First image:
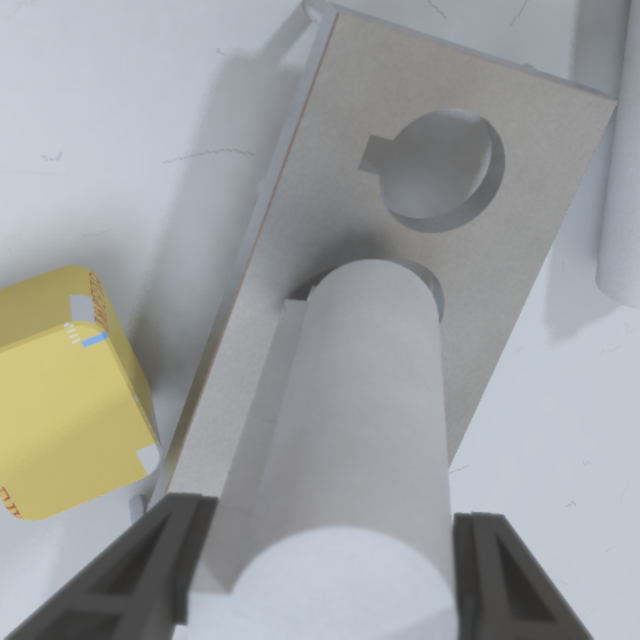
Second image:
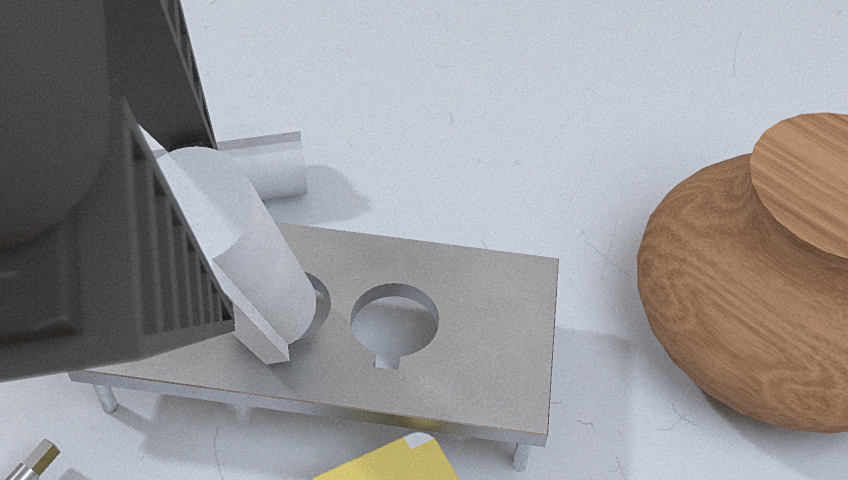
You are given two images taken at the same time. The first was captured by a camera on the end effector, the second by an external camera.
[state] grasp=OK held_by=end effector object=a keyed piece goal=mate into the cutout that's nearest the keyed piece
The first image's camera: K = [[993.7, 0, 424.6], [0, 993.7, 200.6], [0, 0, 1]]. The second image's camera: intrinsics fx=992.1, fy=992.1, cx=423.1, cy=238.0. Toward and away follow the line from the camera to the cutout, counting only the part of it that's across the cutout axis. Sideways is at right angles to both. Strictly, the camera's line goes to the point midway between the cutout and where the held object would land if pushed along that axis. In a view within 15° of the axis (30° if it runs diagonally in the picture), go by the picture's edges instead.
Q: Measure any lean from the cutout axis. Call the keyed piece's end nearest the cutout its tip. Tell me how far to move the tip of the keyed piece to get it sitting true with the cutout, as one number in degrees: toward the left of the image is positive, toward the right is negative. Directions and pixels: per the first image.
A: 13.2°
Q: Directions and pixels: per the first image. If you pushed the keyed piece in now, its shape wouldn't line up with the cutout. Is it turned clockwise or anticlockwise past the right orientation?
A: It's turned anticlockwise past it.
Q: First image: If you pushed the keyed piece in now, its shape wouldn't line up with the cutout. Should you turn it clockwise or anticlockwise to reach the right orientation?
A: Turn it clockwise.
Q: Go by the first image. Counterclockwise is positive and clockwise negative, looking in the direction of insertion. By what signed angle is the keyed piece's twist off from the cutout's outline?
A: +16.2°
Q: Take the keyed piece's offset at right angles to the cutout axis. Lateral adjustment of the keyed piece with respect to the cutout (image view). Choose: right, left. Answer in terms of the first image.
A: Right
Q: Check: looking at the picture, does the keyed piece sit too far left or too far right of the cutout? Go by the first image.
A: Too far left
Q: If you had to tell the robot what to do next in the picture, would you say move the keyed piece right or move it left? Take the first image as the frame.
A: I'd say move it right.
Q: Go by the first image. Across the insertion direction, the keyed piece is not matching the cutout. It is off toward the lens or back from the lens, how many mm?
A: Toward the lens, 7 mm.
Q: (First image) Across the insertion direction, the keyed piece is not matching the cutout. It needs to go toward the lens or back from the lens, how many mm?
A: Back from the lens, 7 mm.
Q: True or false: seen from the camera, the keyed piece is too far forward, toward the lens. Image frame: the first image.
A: True
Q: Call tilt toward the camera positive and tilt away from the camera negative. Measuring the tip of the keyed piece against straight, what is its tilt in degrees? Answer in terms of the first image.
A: -17.5°
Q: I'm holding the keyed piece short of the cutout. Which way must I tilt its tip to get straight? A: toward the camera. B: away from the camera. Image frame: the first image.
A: A
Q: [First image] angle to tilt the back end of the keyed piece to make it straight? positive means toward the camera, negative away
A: -17.5°
